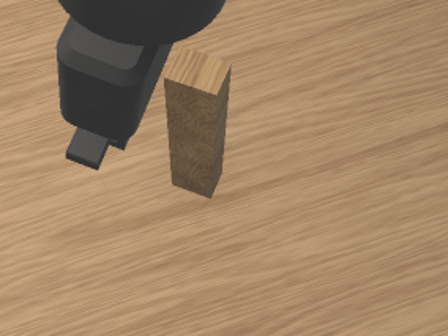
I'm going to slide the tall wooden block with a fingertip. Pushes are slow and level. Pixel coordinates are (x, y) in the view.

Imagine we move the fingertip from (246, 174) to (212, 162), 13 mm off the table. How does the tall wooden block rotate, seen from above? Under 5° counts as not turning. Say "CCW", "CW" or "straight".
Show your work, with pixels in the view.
In the view, it goes mostly left.
The center of mass is at (197, 132). Projected to the push's height, it's at (197, 170).
The push's line passes above the center of mass.
Pushing left, above the center of mass, turns it counterclockwise.
Answer: CCW
